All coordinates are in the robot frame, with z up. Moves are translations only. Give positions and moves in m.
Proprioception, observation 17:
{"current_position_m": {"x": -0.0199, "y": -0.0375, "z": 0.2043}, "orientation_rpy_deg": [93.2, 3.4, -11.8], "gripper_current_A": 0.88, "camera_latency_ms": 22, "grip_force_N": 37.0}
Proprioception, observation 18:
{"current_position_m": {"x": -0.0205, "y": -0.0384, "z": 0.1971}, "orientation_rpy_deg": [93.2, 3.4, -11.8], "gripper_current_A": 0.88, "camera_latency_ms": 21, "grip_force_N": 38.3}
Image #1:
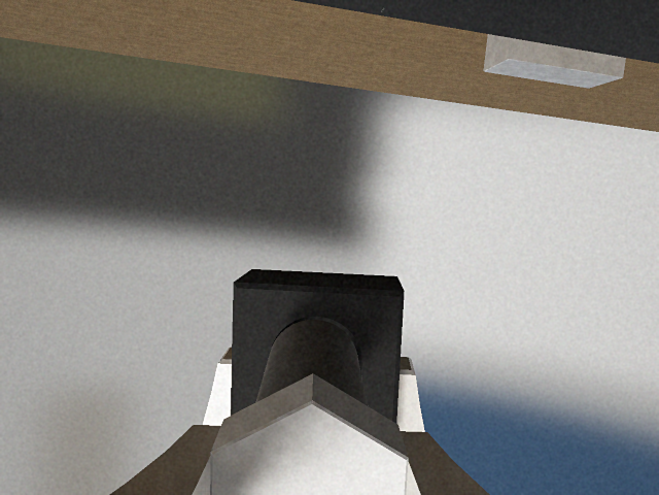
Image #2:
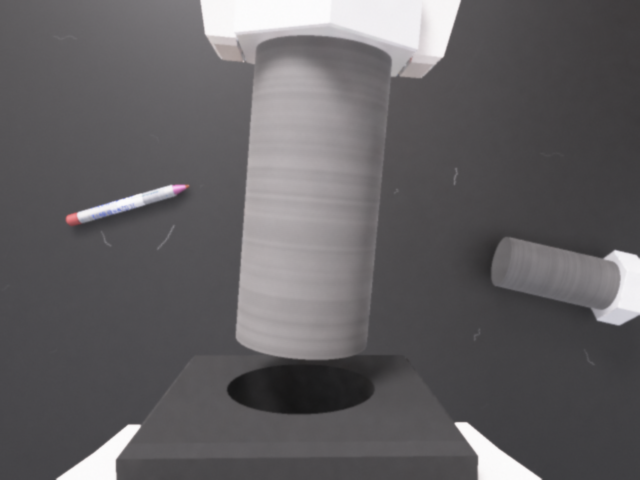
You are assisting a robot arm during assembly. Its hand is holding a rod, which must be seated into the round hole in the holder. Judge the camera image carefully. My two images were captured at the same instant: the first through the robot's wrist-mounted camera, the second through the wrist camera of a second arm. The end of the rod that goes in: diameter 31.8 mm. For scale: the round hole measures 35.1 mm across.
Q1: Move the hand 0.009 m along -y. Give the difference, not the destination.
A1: {"x": 0.0000, "y": -0.0090, "z": 0.0000}

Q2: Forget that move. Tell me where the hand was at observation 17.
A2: {"x": -0.0199, "y": -0.0375, "z": 0.2043}
